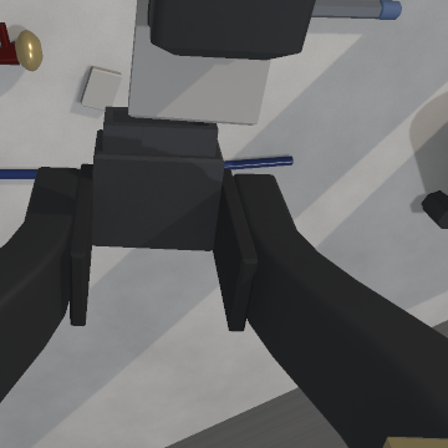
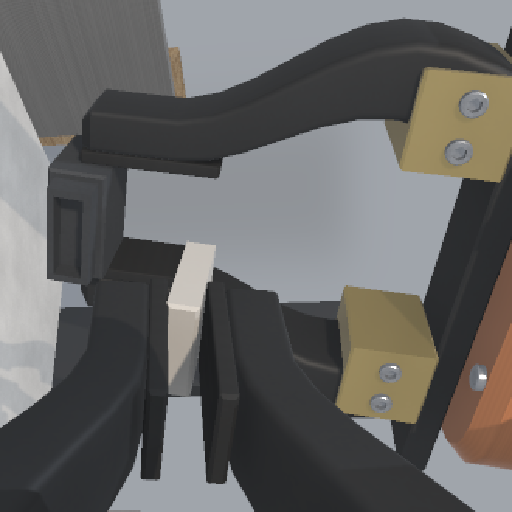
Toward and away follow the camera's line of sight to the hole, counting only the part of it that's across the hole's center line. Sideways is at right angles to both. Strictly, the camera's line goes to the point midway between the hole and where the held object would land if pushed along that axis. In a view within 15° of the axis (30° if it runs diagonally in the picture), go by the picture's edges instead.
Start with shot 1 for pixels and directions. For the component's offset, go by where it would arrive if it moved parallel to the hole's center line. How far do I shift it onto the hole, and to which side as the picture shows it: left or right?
4.4 mm to the left
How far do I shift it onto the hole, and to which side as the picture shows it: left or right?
4.4 mm to the left
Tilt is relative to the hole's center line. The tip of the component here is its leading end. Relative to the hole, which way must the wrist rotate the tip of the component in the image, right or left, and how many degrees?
Right, 2.5 degrees
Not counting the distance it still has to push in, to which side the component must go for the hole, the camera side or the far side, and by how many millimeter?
To the far side, 25.4 mm.
